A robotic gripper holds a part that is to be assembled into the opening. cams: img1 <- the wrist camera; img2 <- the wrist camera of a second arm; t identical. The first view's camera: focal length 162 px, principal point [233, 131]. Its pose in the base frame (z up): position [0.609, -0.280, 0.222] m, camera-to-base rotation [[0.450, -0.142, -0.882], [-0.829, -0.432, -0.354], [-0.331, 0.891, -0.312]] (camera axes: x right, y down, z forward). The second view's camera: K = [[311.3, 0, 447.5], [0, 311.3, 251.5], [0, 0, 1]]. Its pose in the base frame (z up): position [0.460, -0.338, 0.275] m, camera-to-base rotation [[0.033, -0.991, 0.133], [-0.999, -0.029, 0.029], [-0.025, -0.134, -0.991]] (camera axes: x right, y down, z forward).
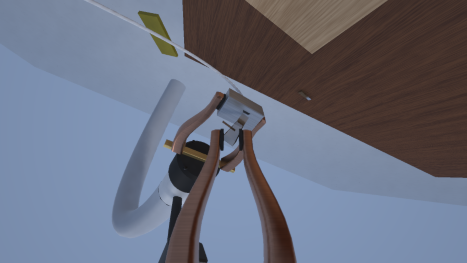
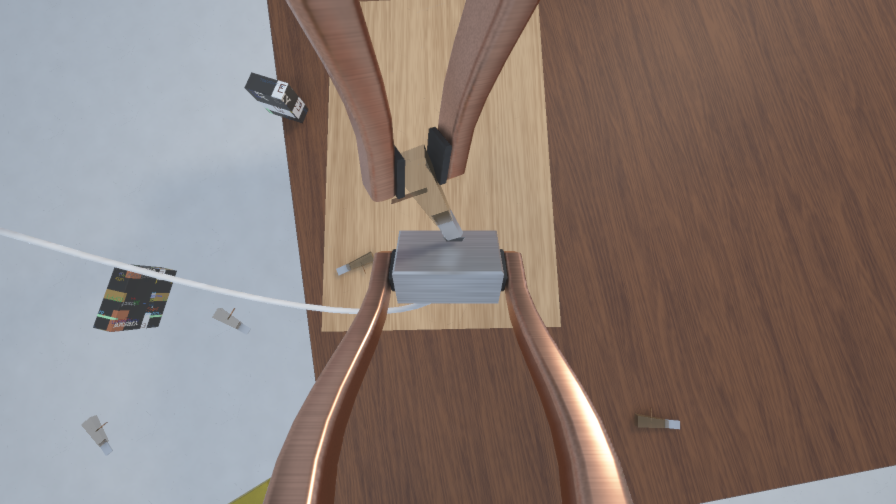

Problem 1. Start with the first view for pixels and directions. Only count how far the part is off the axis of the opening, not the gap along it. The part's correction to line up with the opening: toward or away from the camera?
Toward
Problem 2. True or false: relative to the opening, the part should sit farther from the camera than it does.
False
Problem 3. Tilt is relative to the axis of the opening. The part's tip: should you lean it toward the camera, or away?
toward
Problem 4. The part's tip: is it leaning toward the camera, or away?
away
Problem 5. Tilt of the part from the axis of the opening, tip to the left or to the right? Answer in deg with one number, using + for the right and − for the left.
21.5
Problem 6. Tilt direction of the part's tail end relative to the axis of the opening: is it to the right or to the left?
Left
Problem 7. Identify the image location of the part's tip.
[245, 115]
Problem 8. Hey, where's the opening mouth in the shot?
[246, 112]
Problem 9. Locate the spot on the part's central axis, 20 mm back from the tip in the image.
[237, 126]
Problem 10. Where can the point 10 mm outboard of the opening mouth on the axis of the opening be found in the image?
[247, 118]
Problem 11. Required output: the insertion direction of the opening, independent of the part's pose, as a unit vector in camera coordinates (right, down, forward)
[-0.01, -0.62, 0.78]
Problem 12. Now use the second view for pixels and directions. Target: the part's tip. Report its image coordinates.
[454, 237]
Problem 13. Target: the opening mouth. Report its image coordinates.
[454, 239]
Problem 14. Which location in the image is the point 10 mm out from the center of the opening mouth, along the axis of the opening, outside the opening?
[454, 219]
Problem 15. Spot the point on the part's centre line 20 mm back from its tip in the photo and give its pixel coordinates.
[434, 202]
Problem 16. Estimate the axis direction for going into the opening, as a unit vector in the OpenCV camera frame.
[0.00, 0.71, 0.71]
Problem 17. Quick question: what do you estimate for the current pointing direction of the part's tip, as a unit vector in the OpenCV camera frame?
[0.35, 0.55, 0.76]
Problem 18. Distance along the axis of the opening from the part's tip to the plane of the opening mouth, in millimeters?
3 mm
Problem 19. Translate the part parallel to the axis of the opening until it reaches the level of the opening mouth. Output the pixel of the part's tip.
[454, 242]
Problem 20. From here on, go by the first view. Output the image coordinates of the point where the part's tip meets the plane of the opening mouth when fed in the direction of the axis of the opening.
[245, 114]
